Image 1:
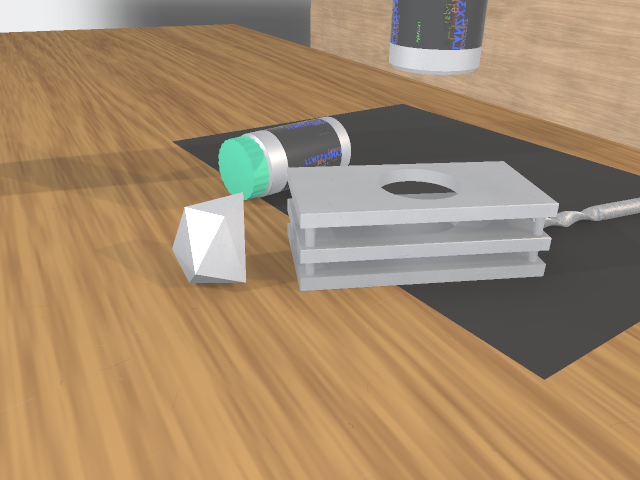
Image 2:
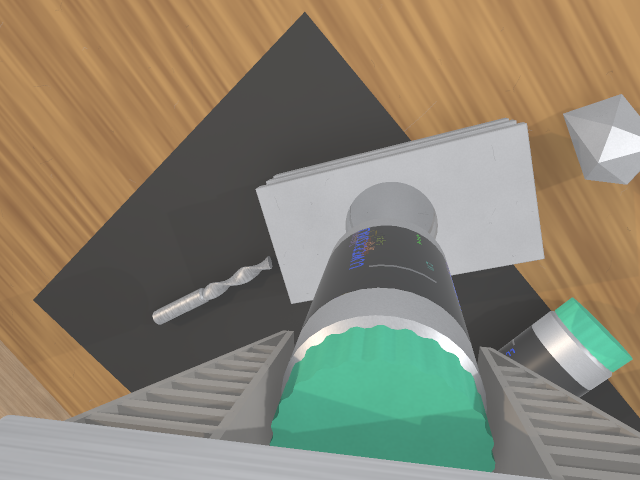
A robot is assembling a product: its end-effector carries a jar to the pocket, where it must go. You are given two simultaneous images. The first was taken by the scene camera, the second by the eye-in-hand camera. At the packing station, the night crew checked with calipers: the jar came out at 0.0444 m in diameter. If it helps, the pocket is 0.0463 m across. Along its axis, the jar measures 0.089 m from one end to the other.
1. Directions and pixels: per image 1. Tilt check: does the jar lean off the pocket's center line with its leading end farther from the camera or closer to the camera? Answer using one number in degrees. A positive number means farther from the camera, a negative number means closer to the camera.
0
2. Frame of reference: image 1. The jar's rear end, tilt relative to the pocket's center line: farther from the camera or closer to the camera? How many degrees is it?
0°
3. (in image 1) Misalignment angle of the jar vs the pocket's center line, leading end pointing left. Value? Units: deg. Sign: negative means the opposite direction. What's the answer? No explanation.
0
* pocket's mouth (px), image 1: [419, 183]
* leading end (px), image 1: [433, 67]
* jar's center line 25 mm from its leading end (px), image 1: [438, 13]
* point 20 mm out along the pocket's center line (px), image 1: [423, 148]
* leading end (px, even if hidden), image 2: [386, 273]
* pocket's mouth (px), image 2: [390, 227]
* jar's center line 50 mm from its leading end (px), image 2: [383, 345]
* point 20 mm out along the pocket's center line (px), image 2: [390, 239]
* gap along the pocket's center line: 62 mm
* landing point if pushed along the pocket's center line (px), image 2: [389, 225]
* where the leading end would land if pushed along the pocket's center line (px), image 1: [421, 183]
